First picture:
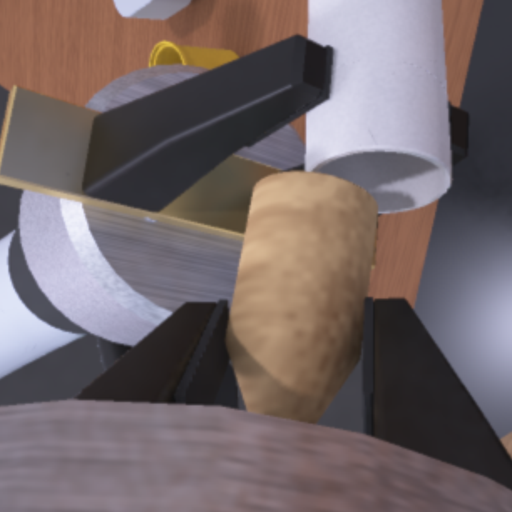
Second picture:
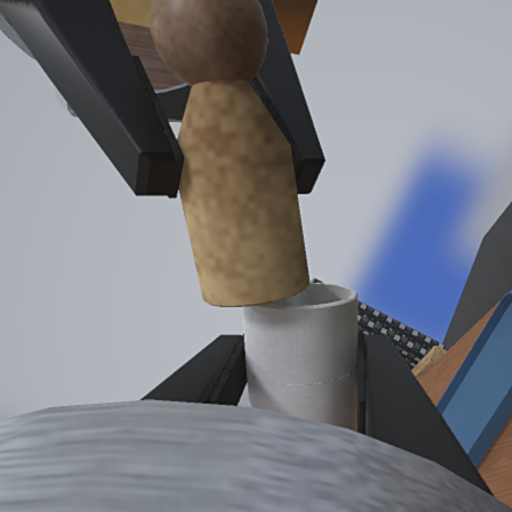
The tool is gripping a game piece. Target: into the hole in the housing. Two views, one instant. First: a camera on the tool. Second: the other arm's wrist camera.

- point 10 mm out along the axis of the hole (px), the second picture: (299, 253)
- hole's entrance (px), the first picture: (379, 184)
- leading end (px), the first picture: (316, 200)
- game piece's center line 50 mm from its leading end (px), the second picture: (213, 47)
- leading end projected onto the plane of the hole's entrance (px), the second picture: (258, 301)
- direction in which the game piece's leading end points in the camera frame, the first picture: [0.09, -0.93, 0.34]
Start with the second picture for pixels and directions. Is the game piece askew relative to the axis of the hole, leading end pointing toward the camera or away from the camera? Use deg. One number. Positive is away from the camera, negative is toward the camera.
+2.9
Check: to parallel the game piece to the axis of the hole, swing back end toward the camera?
no
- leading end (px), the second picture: (257, 290)
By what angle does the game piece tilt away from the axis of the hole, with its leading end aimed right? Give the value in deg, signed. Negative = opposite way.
+6.6
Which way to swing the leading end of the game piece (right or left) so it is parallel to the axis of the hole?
left
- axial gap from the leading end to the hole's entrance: 3 mm
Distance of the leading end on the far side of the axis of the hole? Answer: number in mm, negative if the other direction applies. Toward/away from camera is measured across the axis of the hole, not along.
-7
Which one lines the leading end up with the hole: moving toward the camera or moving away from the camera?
away
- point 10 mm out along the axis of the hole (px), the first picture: (380, 231)
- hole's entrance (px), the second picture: (300, 293)
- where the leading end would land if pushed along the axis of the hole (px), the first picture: (316, 188)
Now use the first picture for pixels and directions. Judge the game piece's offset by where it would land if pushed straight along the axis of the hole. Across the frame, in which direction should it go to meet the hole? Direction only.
right
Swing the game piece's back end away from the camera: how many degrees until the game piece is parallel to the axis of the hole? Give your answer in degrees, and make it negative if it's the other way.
+0.3
